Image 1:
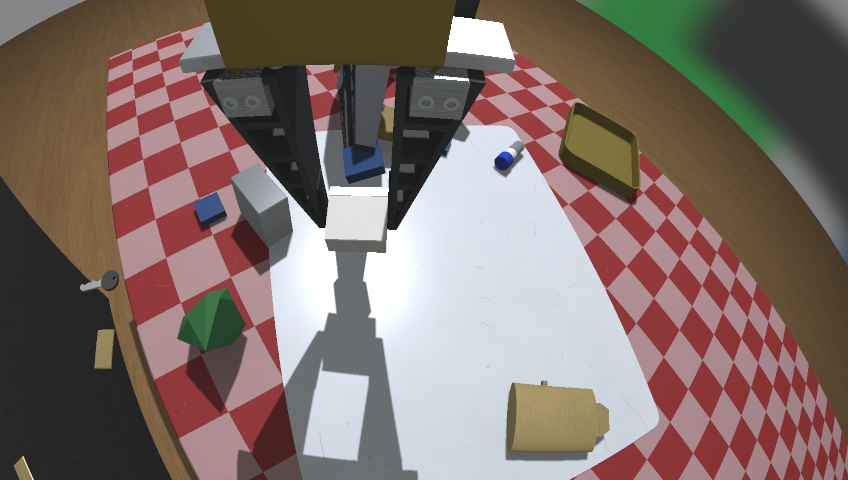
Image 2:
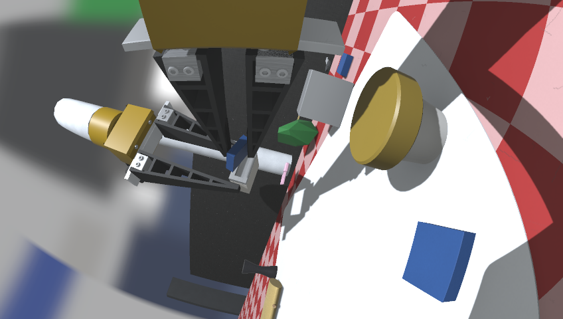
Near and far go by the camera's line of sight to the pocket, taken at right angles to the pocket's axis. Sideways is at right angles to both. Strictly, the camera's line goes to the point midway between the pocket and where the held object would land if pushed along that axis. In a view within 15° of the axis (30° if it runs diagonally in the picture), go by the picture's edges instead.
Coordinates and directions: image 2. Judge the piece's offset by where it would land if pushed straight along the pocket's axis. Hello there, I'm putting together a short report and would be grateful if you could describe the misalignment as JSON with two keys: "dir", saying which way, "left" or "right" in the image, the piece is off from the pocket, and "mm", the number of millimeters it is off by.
{"dir": "left", "mm": 4.5}

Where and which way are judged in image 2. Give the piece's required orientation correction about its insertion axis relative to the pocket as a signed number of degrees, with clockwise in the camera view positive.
-14°

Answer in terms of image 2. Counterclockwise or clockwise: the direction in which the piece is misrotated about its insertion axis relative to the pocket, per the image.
clockwise

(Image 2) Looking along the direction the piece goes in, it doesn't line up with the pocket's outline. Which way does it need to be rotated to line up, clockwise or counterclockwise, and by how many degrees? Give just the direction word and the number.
counterclockwise 14

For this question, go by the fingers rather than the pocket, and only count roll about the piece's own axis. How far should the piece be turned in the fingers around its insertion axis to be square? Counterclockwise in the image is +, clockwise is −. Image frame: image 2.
30°

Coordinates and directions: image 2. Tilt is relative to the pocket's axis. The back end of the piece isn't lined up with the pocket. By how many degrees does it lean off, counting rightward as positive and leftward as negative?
+13°

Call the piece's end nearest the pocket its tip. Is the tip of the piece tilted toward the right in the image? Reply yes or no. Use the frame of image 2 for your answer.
no

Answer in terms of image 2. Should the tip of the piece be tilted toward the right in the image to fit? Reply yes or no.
yes

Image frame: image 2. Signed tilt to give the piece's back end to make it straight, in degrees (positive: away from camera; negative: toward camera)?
-3°

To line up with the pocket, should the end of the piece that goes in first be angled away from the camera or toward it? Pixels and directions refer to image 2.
away
